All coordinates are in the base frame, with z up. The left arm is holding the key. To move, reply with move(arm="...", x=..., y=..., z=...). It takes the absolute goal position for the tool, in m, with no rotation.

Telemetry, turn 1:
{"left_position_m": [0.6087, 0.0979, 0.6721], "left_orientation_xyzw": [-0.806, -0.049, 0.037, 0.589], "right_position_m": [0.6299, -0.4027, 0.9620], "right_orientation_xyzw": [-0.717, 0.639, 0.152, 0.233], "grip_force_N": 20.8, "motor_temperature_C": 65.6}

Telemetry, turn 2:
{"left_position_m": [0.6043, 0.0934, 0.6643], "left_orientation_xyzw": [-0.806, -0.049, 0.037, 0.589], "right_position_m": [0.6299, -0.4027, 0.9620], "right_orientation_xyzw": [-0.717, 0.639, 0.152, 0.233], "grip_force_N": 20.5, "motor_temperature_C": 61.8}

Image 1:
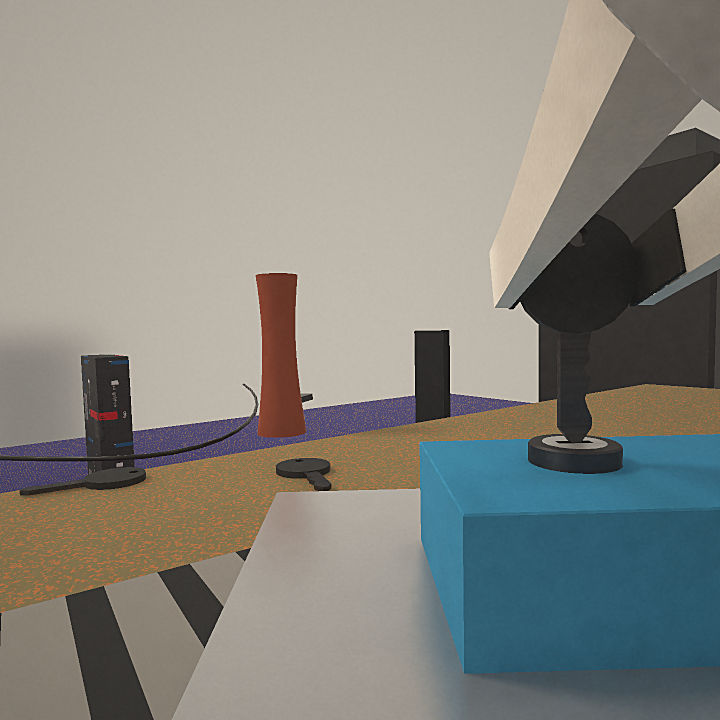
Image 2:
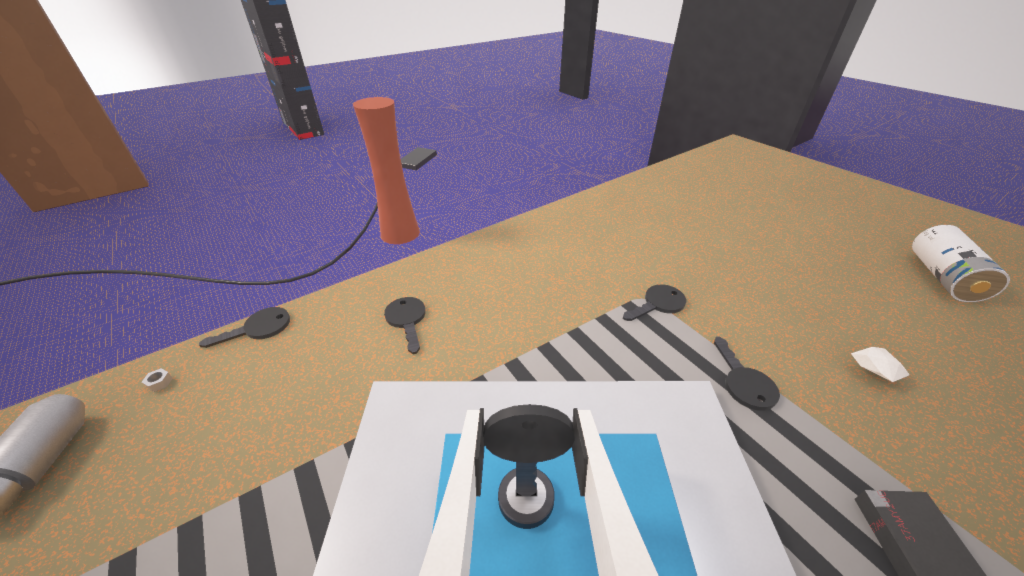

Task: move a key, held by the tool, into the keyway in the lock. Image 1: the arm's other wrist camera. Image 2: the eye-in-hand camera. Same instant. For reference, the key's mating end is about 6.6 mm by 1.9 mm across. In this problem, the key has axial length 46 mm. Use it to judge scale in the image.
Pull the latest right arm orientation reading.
[-0.717, 0.639, 0.152, 0.233]
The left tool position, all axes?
[0.6043, 0.0934, 0.6643]
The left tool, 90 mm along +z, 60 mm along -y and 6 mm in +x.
move(arm="left", x=0.6103, y=0.0334, z=0.7543)
